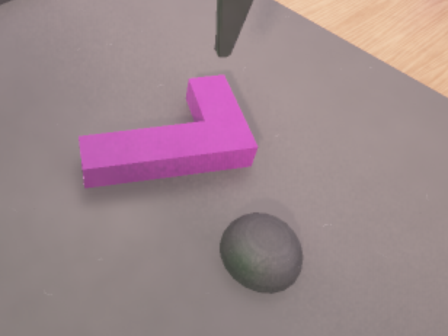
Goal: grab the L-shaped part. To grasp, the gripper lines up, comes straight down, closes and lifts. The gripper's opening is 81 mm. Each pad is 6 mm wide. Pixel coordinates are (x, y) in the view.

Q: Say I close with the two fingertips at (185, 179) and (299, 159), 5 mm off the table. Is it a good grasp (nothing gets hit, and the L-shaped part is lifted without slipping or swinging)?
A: No
